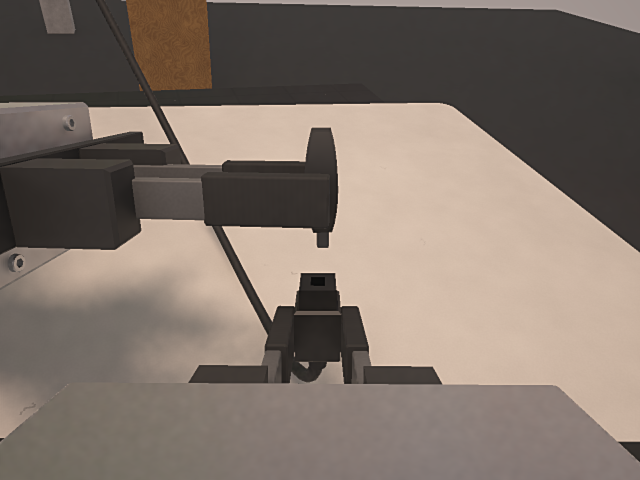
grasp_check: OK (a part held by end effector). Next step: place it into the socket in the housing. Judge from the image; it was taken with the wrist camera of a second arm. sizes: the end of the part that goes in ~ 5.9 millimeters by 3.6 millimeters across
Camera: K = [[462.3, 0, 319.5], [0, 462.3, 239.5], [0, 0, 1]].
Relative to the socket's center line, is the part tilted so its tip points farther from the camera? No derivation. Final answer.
yes
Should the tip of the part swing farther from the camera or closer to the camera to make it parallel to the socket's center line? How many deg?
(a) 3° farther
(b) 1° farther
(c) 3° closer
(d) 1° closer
c
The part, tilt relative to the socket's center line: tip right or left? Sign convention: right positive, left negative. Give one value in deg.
+1
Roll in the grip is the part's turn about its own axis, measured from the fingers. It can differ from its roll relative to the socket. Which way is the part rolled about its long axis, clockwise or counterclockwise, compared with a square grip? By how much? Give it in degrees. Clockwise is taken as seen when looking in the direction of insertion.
counterclockwise, 3°
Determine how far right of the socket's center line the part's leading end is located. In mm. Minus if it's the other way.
+2
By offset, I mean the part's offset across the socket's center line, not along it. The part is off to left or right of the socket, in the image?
Right
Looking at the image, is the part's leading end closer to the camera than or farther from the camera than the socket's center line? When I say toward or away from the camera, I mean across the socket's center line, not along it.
closer
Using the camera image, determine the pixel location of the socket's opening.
(317, 281)
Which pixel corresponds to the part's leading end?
(323, 244)
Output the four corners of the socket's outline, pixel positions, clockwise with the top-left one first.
(311, 276), (324, 277), (325, 285), (310, 285)
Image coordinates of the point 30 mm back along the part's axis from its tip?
(321, 141)
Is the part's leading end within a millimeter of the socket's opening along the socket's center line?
no
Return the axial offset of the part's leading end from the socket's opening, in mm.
13 mm
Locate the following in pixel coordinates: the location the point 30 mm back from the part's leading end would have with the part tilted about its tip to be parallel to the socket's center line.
(323, 140)
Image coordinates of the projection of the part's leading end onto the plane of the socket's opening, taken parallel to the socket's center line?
(322, 285)
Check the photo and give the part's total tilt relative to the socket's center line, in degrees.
3°
